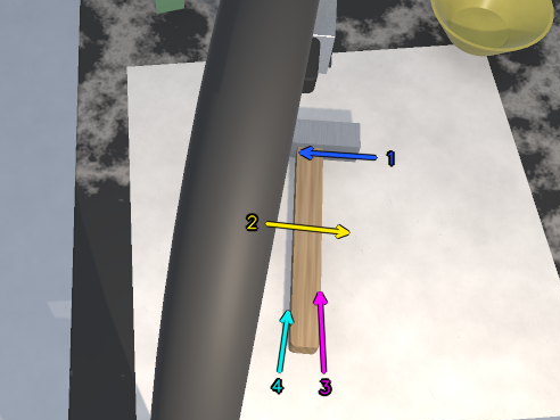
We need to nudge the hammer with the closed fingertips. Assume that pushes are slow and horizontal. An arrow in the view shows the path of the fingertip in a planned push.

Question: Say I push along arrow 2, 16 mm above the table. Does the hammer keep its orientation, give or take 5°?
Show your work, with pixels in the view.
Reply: The push goes from (267, 223) to (347, 232).
In the view, it goes mostly right.
The center of mass is at (312, 150).
The push's line passes below the center of mass.
Pushing right, below the center of mass, turns it counterclockwise.
Answer: No
